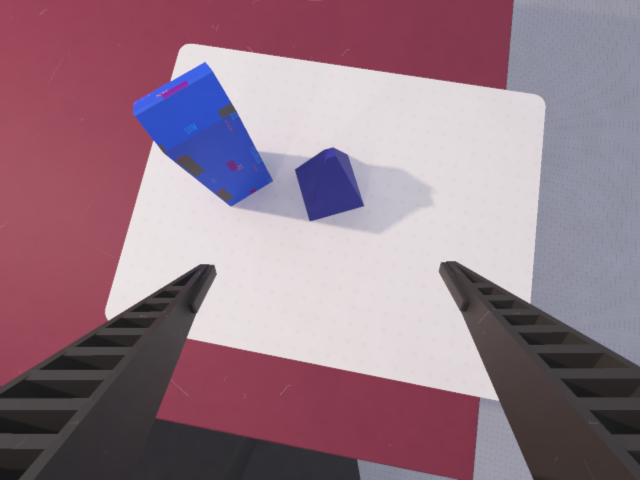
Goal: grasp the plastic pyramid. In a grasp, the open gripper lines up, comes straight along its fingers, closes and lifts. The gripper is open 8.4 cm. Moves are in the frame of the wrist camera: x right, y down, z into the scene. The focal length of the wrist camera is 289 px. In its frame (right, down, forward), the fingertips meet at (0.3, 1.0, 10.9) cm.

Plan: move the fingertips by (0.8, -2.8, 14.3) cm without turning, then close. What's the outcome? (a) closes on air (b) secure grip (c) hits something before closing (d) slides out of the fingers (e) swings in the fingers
a
